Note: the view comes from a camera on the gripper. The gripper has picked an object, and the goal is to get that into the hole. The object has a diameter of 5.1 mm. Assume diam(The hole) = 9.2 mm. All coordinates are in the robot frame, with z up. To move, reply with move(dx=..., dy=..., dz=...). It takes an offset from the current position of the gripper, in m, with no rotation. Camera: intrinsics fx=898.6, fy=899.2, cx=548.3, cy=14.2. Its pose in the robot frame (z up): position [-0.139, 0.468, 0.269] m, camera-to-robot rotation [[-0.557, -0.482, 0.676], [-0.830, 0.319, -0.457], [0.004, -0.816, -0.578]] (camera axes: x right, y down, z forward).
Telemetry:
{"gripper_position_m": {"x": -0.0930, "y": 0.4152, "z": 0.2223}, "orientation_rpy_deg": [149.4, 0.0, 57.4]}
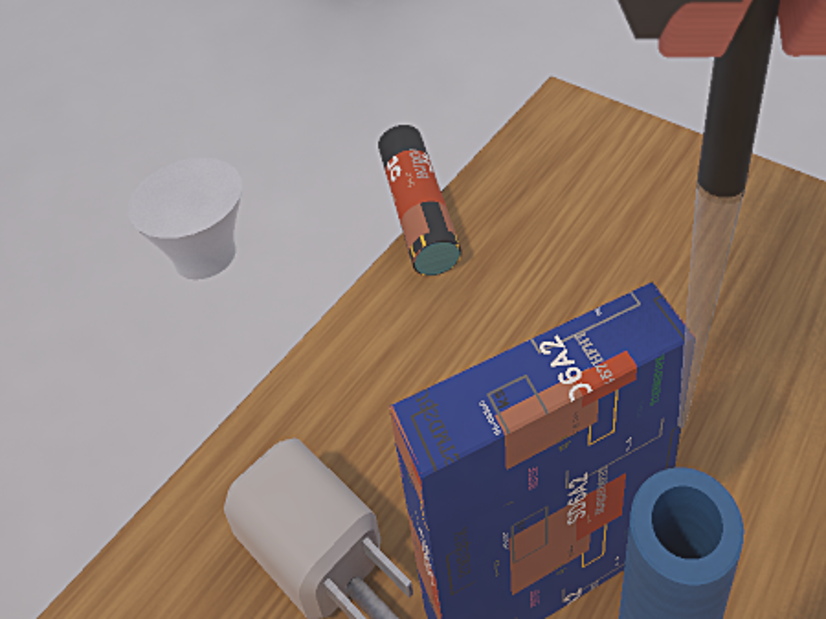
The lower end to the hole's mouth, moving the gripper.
move(dx=-0.0080, dy=0.0052, dz=-0.0065)
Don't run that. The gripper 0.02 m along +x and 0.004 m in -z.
move(dx=0.0200, dy=0.0000, dz=-0.0040)
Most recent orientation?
[149.4, 0.0, 57.4]
